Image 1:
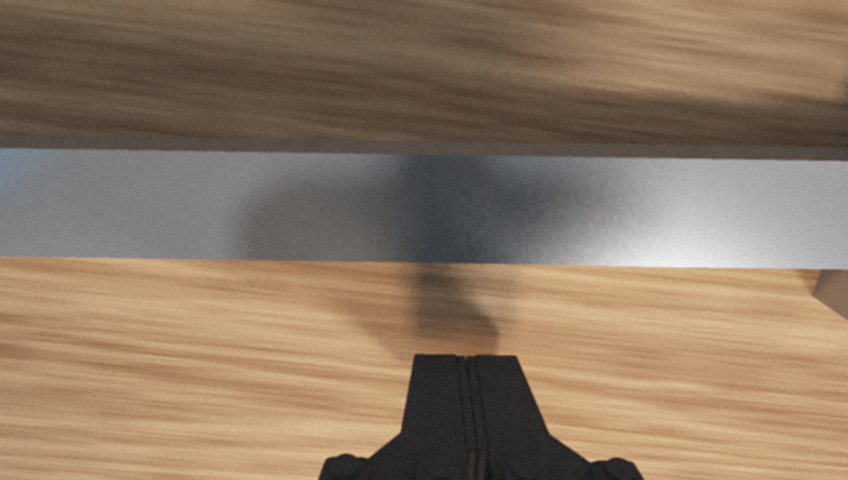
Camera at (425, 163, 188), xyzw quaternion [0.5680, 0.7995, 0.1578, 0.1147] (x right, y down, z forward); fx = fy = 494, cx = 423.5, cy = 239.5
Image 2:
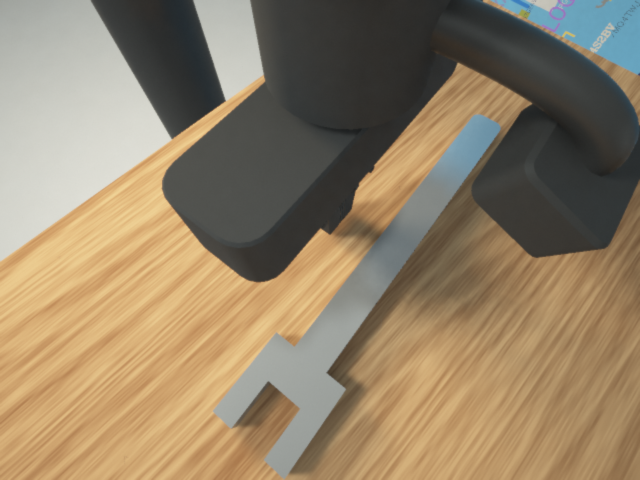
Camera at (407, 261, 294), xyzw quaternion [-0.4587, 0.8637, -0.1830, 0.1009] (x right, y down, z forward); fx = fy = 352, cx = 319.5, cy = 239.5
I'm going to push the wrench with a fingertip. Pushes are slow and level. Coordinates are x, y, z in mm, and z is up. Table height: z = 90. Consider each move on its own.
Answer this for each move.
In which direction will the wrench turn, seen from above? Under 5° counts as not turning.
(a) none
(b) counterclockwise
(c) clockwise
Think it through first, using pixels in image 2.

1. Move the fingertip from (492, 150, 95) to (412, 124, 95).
Center of mass: (379, 268)
Path: (387, 180) to (504, 252)
Looking along the push, its line passes 55 mm left of the center of mass.
Pushing on the left turns it clockwise.
Answer: c

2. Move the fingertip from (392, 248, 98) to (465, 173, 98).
Center of mass: (379, 268)
Path: (359, 409) to (386, 225)
The line of the push goes through the center of mass.
That leaves almost no lever to turn it.
Answer: a

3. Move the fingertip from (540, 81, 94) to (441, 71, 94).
Center of mass: (379, 268)
Path: (419, 94) to (527, 178)
Looking along the push, its line passes 121 mm left of the center of mass.
Pushing on the left turns it clockwise.
Answer: c
